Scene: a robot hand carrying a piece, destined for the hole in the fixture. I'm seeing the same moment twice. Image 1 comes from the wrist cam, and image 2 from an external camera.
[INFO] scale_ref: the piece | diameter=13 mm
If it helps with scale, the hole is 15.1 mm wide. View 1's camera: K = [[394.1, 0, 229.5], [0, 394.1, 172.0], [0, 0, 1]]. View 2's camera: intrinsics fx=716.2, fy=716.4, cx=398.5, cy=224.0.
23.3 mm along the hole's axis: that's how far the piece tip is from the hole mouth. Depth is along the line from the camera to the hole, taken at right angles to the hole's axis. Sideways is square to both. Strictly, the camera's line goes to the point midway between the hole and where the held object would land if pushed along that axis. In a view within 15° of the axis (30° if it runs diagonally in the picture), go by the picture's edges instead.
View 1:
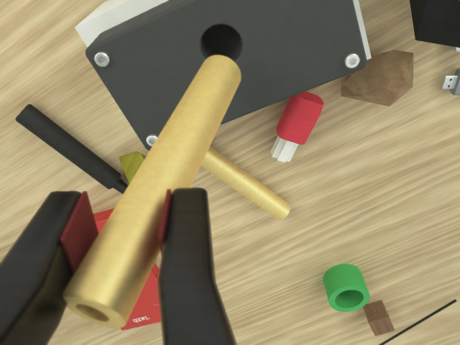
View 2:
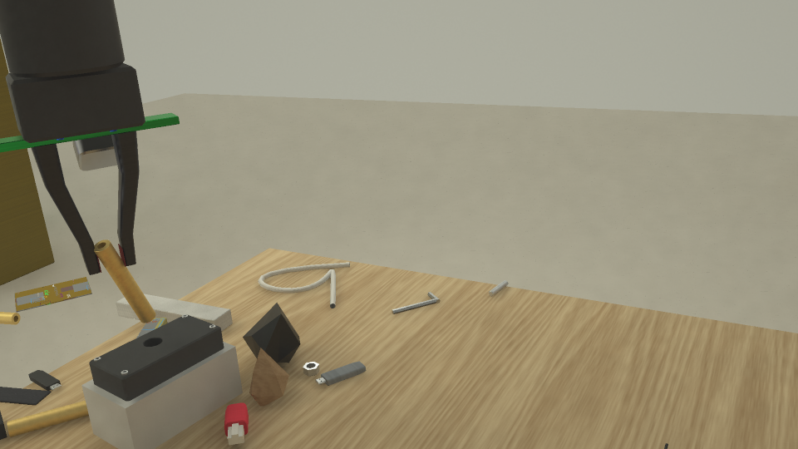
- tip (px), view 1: (221, 73)
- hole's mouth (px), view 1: (221, 46)
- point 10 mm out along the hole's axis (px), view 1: (221, 55)
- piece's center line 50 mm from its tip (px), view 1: (157, 192)
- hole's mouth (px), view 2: (152, 341)
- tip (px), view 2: (148, 316)
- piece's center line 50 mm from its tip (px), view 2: (119, 273)
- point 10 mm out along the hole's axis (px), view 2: (150, 331)
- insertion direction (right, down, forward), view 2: [0.06, 0.94, 0.34]
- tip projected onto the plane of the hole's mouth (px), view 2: (153, 342)
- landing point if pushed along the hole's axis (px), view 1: (221, 50)
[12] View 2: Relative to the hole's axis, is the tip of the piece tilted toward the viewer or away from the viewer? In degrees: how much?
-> away, 16°
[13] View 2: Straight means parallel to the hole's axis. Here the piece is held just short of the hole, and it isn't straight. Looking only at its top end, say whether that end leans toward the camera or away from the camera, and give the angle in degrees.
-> Toward the camera, 16°
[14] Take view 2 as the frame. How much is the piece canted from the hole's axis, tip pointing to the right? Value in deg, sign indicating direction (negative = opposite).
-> +16
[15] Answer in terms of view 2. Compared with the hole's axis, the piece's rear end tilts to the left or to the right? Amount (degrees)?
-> left, 16°
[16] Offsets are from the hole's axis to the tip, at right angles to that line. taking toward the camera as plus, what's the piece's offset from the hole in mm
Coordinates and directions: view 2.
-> +1.4 mm
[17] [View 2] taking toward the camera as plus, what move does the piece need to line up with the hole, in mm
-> -1.4 mm
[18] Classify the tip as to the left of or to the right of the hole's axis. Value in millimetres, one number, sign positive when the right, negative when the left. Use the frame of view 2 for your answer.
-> +0.2
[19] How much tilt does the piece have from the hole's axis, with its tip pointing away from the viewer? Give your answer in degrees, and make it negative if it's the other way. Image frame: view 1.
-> -14
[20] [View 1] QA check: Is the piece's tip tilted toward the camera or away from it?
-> The tip is tilted 14° toward the camera.
